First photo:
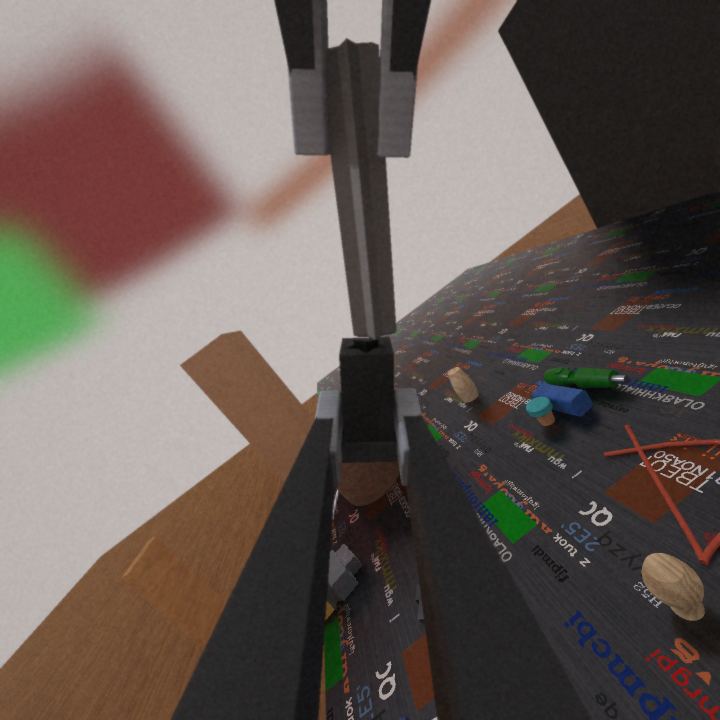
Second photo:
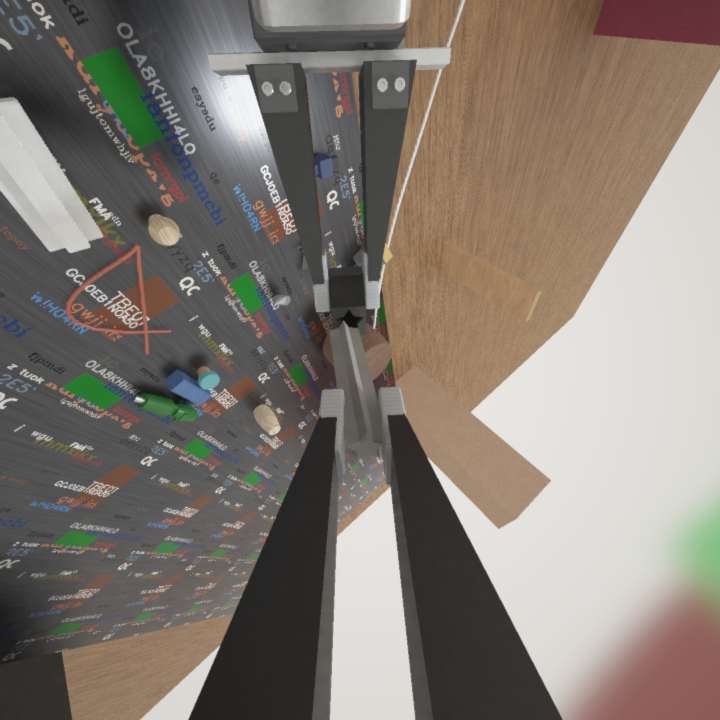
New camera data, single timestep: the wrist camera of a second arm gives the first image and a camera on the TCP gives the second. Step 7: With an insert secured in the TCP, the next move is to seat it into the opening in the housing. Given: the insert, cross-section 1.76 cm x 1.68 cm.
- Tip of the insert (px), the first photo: (375, 333)
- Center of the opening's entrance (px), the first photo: (366, 345)
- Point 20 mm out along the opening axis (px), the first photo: (364, 295)
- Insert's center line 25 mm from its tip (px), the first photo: (369, 272)
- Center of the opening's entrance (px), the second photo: (349, 322)
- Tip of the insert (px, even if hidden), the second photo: (343, 332)
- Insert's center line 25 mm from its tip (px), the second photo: (348, 356)
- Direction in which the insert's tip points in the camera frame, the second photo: [-0.15, -0.61, 0.78]
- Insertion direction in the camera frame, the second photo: [-0.08, -0.68, 0.73]
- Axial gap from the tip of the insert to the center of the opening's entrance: 3.4 mm
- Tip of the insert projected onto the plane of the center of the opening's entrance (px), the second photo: (343, 329)
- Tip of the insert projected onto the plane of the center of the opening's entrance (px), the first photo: (375, 341)
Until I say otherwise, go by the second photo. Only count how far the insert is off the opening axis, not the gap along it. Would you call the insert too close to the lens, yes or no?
No
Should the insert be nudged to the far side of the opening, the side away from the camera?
No
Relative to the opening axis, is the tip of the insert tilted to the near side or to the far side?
Far side
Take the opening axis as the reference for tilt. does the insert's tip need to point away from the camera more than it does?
no
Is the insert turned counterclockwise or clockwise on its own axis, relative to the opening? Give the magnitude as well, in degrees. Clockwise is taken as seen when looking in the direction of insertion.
Clockwise, 2°
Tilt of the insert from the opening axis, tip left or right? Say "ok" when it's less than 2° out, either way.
Left
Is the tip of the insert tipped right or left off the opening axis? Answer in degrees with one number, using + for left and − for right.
4
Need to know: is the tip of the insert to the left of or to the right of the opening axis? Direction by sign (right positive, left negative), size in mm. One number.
-3.9
